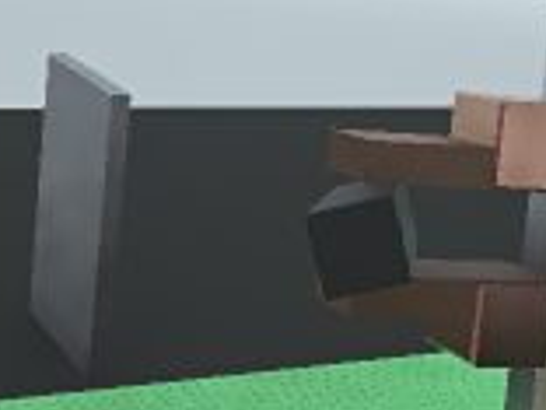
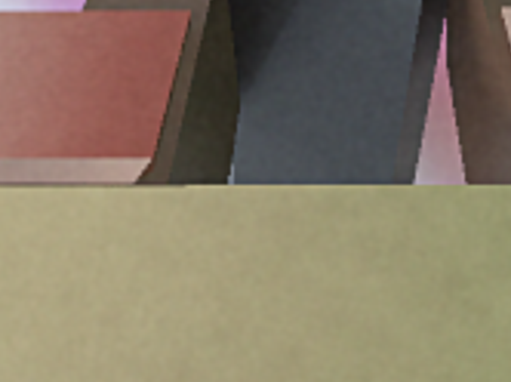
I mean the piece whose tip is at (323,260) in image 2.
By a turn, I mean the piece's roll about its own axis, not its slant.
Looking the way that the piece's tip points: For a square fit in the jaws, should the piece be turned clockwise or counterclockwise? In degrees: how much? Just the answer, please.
20° counterclockwise
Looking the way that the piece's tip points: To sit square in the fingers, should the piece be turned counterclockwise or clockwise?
counterclockwise
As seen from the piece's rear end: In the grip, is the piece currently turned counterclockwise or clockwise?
clockwise
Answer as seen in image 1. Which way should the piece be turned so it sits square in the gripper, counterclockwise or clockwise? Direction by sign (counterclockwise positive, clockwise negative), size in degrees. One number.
-20
